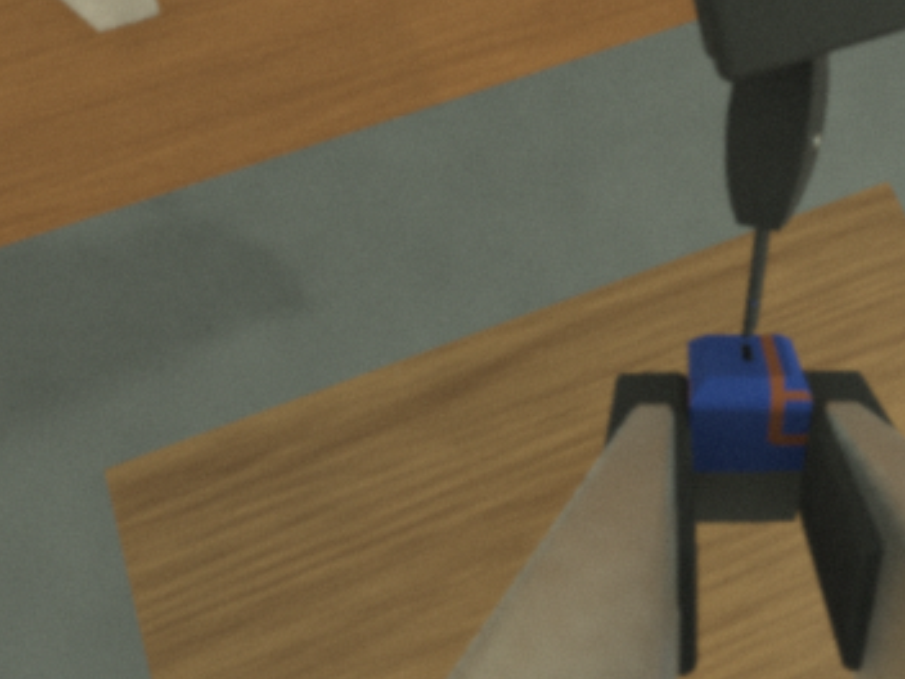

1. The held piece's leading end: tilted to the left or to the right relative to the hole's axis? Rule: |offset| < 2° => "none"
left

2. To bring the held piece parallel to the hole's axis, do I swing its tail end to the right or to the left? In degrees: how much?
left, 4°

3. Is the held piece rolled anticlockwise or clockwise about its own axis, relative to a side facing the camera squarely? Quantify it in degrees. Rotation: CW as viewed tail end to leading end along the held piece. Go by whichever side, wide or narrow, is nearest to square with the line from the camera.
Unclear from this view: probably between 24° clockwise and 11° anticlockwise. A closer look or another angle would help.

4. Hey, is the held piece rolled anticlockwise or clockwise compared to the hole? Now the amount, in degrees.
Unclear from this view: probably between 50° clockwise and 16° clockwise. I'd look again from closer, or from another side.

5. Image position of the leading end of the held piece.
[749, 331]

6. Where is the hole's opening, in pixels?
[746, 352]

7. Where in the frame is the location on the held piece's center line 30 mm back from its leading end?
[781, 89]

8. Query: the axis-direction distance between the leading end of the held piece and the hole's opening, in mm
2.7 mm

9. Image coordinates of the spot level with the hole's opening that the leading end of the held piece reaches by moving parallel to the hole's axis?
[748, 348]

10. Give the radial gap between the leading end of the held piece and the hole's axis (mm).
1.2 mm
